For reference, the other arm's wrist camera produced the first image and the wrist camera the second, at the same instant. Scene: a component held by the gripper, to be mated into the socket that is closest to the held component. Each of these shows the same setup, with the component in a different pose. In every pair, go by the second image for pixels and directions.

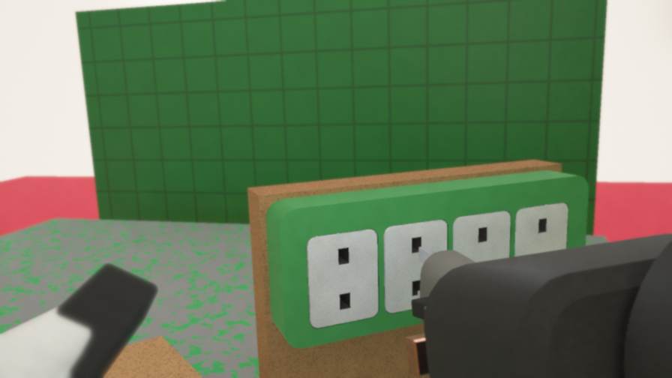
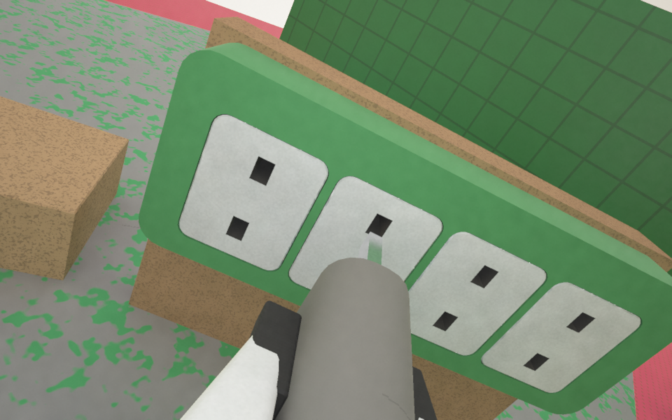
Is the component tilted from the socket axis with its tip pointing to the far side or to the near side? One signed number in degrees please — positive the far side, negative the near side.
-1

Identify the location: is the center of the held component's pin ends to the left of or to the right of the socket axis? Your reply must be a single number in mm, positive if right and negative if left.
-2.3

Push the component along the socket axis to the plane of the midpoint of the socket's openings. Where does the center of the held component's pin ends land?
(354, 253)

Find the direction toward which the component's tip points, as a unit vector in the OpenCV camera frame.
[0.13, -0.48, 0.87]

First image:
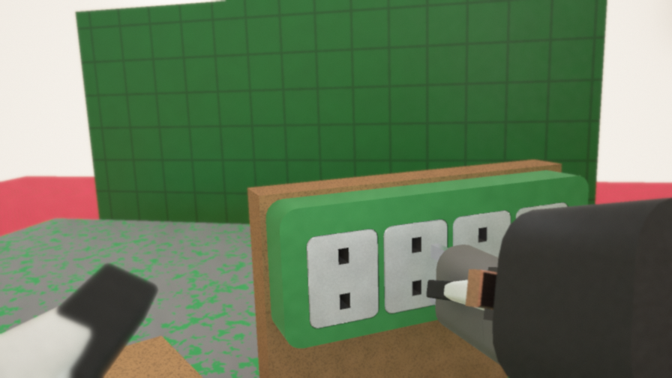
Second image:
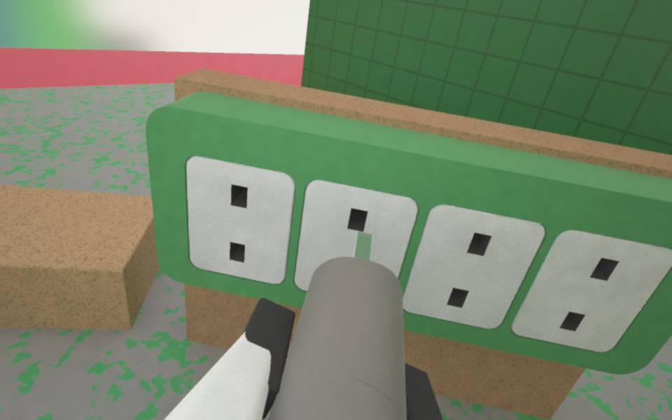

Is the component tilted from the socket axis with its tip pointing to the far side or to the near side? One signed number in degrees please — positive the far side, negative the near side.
0

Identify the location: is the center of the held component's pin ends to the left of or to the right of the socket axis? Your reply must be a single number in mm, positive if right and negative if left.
2.4

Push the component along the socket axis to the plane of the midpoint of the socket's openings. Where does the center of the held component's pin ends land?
(358, 249)

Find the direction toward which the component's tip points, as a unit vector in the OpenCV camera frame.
[0.13, -0.46, 0.88]
